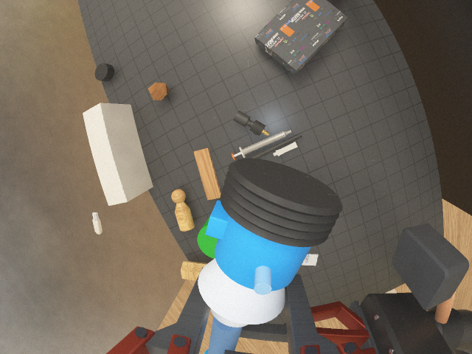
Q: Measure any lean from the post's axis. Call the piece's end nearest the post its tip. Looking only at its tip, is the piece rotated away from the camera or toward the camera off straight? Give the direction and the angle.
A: Away from the camera, 2°
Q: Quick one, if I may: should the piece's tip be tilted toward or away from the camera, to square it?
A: Toward
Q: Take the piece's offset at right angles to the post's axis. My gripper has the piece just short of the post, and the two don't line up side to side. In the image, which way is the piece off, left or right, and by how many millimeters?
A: Right, 0.9 mm
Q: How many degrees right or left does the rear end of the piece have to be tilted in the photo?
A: 8° left.
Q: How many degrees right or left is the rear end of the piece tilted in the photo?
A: 8° right.
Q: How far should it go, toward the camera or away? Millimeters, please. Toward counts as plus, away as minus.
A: -2.1 mm
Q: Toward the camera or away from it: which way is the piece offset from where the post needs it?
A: Toward
